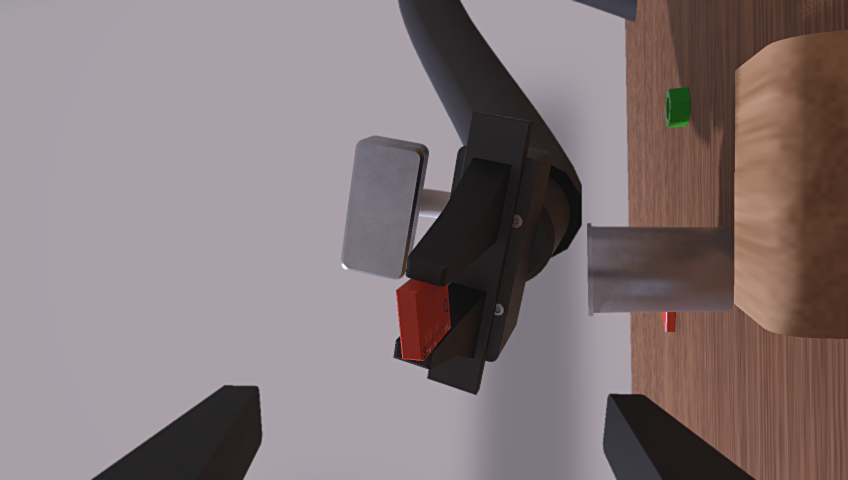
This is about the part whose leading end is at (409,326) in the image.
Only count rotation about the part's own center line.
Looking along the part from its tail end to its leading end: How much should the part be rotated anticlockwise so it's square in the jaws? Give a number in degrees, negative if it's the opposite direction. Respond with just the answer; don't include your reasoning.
13.9
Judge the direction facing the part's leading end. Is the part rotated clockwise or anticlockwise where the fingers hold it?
anticlockwise
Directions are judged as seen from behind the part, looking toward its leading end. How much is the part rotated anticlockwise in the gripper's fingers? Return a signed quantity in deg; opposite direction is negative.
-13.9
